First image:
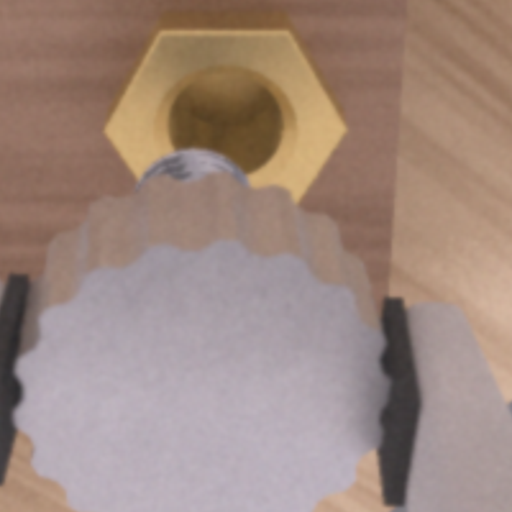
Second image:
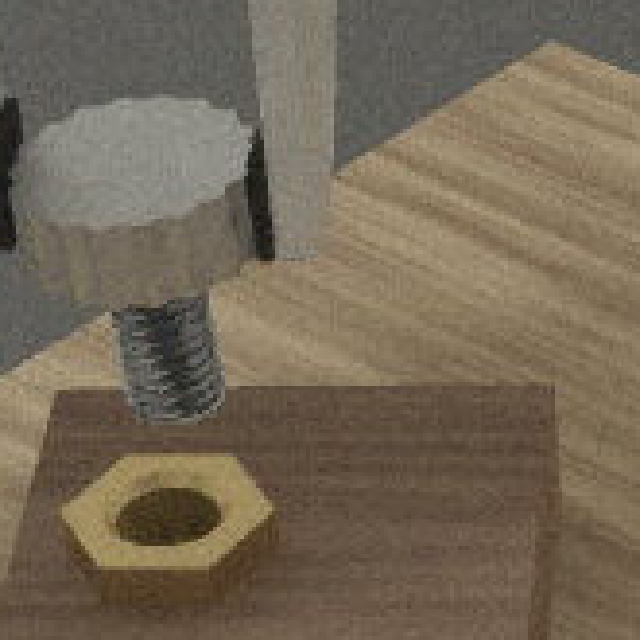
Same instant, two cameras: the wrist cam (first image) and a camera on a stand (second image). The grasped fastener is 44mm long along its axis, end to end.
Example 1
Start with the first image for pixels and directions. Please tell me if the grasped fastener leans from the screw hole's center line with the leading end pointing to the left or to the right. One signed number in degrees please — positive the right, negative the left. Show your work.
Leading end at (192, 200)
30 mm back along its center line: (200, 328)
If it were straight, that would be at (187, 328)
The difference has a component of 13.7 px to the right
At about 9.1 px/mm, that's 13.7 / 9.1 = 1.5 mm
Its rear end leans asin(1.5 / 30) = 3° that way, so its leading end points to the left
So: -3
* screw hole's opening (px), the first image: (225, 132)
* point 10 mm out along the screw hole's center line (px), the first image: (225, 163)
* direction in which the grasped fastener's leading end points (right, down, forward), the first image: [-0.09, -0.52, 0.85]
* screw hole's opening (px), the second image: (167, 508)
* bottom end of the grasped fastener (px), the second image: (178, 400)
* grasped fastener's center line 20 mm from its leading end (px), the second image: (157, 293)
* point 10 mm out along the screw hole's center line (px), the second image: (159, 457)
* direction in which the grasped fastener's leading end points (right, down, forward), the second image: [0.09, 0.79, 0.61]
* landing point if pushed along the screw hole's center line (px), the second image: (193, 508)
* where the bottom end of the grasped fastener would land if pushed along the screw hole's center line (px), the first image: (196, 132)
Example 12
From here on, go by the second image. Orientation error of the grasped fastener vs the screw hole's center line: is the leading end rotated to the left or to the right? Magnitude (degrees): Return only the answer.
right, 3°
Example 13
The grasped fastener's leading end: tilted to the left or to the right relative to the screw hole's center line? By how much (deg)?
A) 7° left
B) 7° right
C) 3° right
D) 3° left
C
